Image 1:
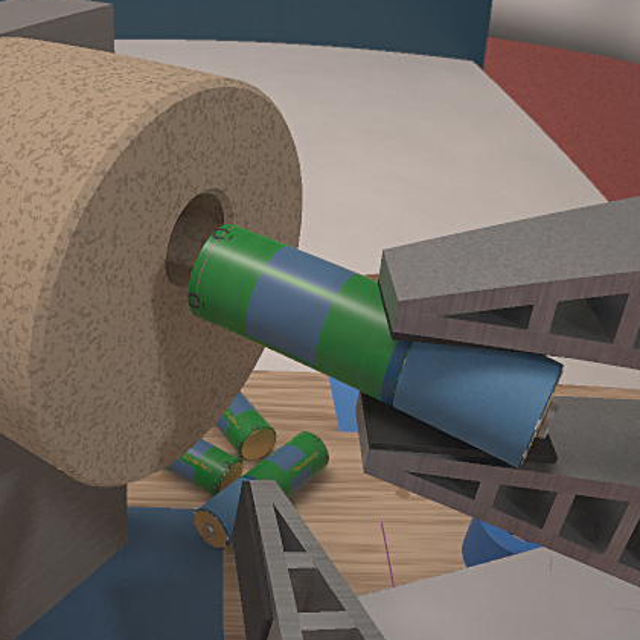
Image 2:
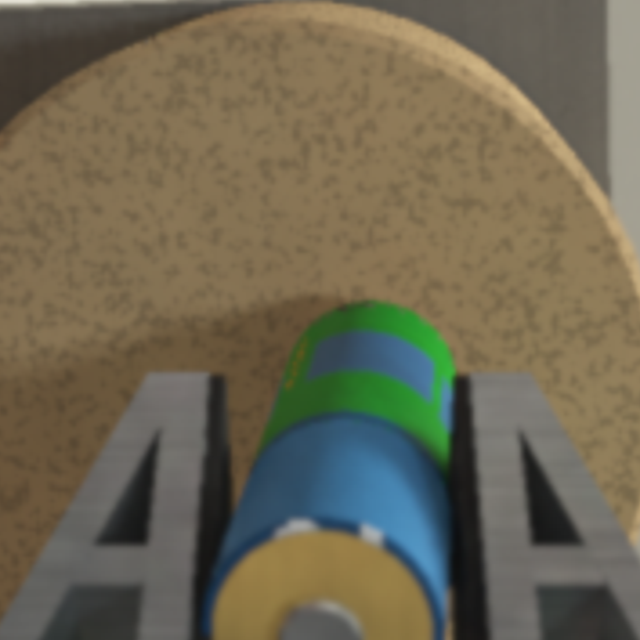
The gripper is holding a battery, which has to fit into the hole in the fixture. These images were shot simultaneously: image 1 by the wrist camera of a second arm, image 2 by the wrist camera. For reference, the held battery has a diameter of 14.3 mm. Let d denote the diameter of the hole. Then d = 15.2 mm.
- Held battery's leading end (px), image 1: [213, 270]
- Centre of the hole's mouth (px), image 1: [200, 242]
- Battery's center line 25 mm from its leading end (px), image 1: [371, 337]
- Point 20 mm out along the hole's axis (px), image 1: [315, 287]
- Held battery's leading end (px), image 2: [371, 381]
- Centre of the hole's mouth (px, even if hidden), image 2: [376, 425]
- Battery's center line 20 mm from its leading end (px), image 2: [355, 462]
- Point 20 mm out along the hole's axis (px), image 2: [374, 490]
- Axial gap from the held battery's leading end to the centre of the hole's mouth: 6.2 mm
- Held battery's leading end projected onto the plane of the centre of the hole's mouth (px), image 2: [372, 365]
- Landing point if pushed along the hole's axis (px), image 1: [179, 256]
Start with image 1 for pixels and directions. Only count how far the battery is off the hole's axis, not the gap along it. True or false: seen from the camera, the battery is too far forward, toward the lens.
True
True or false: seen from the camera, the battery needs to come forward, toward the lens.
False
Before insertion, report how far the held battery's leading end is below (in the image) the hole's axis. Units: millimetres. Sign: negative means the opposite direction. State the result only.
3.1
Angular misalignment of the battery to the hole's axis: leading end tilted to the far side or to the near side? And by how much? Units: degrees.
5° to the near side
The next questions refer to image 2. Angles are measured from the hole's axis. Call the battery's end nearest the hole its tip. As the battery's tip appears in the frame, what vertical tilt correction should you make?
Tip tilted down
